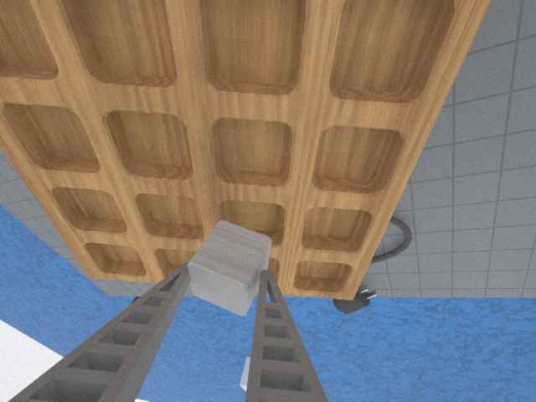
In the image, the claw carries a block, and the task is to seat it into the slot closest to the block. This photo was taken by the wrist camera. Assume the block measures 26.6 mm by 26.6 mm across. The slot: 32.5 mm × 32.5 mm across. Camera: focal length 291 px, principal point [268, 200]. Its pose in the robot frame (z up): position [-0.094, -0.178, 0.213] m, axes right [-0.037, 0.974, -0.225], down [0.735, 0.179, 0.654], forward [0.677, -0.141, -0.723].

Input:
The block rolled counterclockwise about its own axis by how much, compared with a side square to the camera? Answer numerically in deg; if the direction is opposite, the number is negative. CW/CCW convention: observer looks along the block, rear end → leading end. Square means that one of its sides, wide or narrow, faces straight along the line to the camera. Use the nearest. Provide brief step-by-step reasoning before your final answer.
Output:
Across its leading end, its midline runs from [220, 236] to [269, 254]
Square to the camera, that would run from [220, 231] to [267, 258]
So it's rolled about 16° counterclockwise
Final answer: 16
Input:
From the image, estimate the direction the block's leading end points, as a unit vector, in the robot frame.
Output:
[0.00, 0.14, -0.99]
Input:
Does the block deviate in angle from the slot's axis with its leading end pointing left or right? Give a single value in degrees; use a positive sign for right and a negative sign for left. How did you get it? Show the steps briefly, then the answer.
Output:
Leading end at [244, 245]
20 mm back along its center line: [224, 279]
If it were straight, that would be at [237, 282]
The difference has a component of 13.6 px left
At about 2.33 px/mm, that's 13.6 / 2.33 = 5.8 mm
Its rear end leans asin(5.8 / 20) = 17° that way, so its leading end points right
Final answer: 17
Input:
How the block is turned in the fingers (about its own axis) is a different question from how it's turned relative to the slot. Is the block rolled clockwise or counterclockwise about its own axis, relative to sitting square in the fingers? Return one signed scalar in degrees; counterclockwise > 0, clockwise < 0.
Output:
-2
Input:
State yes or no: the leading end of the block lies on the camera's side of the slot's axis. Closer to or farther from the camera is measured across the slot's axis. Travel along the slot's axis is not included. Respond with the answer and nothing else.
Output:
Yes
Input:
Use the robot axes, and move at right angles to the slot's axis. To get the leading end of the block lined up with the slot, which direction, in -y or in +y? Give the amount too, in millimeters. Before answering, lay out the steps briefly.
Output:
Move right ≈ 2.3 mm, along [0.11, 0.98, -0.15]
Move away from the camera ≈ 1.8 mm, along [0.99, -0.11, 0.02]
y: 2.3 × 0.98 + 1.8 × -0.11 = 2.1 mm
Final answer: 2.1 mm +y
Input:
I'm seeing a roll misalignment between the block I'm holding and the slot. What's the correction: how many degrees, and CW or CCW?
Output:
3° CCW
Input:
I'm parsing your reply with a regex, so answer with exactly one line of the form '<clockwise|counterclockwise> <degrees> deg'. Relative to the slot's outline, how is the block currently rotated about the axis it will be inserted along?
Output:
clockwise 3 deg
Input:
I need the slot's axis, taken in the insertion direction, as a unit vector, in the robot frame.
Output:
[0.00, -0.15, -0.99]
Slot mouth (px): [252, 225]
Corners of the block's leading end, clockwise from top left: [219, 218], [271, 237], [266, 270], [220, 252]
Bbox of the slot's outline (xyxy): [218, 200, 285, 248]
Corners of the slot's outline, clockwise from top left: [218, 200], [285, 205], [281, 248], [223, 243]
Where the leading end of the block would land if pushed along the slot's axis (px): [248, 222]
